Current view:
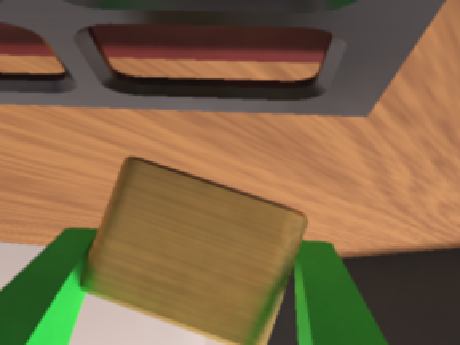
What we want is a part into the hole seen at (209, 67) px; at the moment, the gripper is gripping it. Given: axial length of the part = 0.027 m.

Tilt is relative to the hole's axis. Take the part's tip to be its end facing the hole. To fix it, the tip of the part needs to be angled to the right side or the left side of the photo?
It needs to be angled to the left side.
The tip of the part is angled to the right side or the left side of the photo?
It is angled to the right side.
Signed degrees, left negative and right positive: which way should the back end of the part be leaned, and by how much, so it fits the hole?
+16°
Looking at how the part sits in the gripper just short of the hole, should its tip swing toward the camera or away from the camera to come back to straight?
Its tip should swing 2° away from the camera.
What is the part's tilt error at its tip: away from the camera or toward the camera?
The tip is off by 2° toward the camera.
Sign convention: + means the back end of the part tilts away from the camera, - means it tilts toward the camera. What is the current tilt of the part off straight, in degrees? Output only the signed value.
+2
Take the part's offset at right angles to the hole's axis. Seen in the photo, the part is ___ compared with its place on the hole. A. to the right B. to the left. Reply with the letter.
A
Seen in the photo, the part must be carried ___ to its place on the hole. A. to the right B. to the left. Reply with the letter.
B
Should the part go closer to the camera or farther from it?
Closer
